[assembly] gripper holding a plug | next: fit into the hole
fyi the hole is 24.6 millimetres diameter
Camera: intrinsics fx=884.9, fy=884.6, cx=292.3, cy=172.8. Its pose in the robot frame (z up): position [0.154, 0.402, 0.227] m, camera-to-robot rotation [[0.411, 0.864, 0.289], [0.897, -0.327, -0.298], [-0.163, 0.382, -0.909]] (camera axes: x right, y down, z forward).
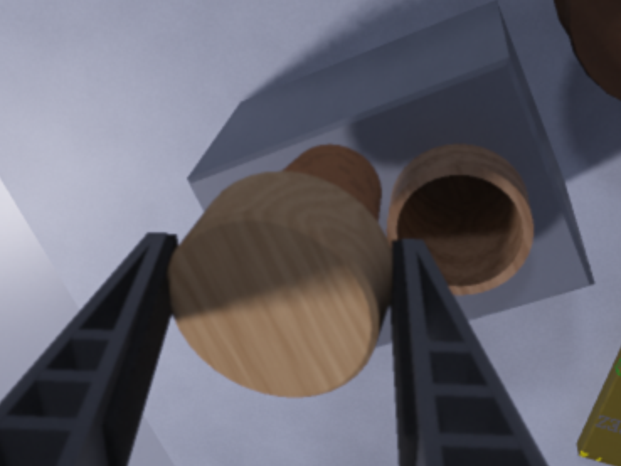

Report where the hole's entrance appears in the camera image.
(458, 232)
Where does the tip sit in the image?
(334, 188)
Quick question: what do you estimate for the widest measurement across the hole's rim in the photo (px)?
127
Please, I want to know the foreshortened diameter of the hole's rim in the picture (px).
111
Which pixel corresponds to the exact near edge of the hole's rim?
(468, 175)
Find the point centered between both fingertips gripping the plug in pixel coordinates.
(284, 260)
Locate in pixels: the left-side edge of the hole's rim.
(396, 223)
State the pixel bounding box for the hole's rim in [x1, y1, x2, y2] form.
[396, 174, 522, 286]
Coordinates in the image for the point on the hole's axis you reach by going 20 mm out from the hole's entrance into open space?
(459, 282)
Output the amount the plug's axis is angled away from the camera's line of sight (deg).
30.7
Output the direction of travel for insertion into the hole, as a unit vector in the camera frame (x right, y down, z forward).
[0.16, -0.38, 0.91]
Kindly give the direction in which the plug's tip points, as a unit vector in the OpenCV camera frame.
[0.28, -0.44, 0.86]
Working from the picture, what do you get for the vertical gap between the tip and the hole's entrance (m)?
0.0041
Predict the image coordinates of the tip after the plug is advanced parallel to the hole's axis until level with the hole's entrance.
(337, 179)
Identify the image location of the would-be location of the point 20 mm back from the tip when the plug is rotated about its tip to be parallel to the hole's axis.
(320, 234)
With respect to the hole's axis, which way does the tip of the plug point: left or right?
Right
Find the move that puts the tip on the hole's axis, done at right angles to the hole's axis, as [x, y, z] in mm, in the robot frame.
[18.8, 18.2, 0.0]
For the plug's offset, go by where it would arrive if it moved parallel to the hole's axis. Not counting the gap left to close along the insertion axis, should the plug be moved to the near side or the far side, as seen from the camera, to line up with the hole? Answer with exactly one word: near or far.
far
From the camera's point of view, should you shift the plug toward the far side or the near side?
The far side
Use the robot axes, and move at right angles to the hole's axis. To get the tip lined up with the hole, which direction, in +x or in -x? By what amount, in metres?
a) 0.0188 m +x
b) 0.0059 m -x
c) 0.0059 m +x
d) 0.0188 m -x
a
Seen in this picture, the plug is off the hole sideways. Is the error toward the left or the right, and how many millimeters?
Toward the left, 25.0 mm
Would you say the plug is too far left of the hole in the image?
Yes
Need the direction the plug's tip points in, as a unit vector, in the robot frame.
[-0.01, 0.14, -0.99]
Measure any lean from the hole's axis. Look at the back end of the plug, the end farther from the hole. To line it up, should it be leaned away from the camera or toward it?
Toward it
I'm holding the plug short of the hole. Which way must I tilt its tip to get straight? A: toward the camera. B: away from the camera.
B
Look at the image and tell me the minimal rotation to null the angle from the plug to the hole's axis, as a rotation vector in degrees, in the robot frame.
[-8, -1, 0]
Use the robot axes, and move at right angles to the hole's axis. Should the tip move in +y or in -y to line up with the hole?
+y
